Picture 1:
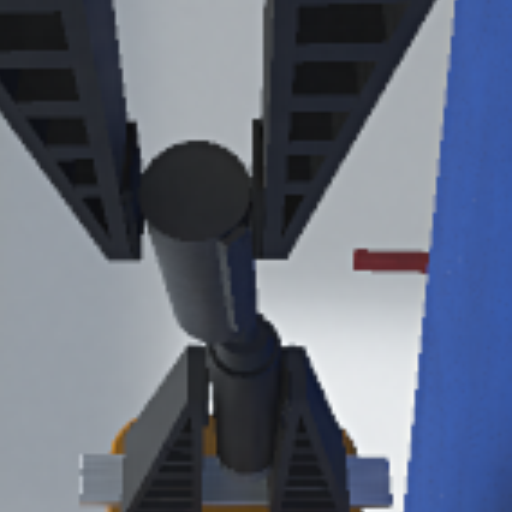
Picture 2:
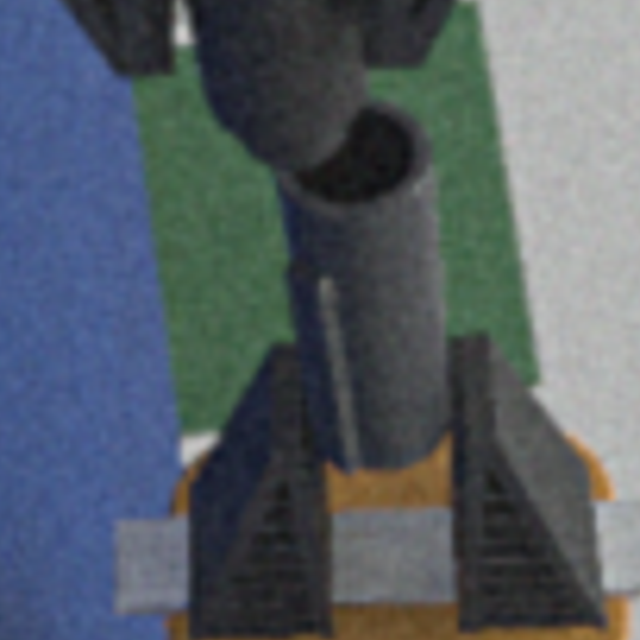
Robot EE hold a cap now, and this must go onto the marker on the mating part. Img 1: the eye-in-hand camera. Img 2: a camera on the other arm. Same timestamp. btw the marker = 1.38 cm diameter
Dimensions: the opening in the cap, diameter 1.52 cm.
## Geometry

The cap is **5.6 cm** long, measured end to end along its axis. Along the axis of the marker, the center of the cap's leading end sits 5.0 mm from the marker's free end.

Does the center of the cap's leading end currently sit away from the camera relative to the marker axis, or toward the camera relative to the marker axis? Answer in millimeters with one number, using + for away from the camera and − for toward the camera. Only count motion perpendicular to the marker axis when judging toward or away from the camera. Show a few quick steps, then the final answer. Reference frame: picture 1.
Picture 1: leading end at (215, 303), marker at (243, 321)
Picture 2: leading end at (351, 154), marker at (296, 148)
Let g be the gap along the axis, d the offset away from picture 1's camera, and s the offset to the right in picture 1
s ≈ -6.1 mm
In picture 1 it looks 4.1 mm out along the axis: 0.45 g + 0.89 d + 0.03 s = 4.1
In picture 2 it looks 1.7 mm out along the axis: 0.55 g - 0.82 d - 0.13 s = 1.7
Solving: g = 5.0 mm, d = 2.3 mm
Answer: 2.3
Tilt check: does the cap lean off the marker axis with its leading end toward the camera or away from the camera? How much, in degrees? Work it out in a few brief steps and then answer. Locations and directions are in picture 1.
If it were straight, the cap would be seen about 28° from end-on
It's seen about 20° from end-on
Its back end leans 28 - 20 = 8° toward the camera, so its leading end points away from the camera
Answer: 8° away
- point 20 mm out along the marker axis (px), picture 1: (241, 277)
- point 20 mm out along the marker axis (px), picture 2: (309, 236)
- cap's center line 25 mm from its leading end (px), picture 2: (368, 281)
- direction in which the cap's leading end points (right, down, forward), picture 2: [-0.11, -0.70, -0.71]
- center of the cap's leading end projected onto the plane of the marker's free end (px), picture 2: (349, 130)
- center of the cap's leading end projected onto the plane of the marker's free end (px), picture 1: (215, 313)
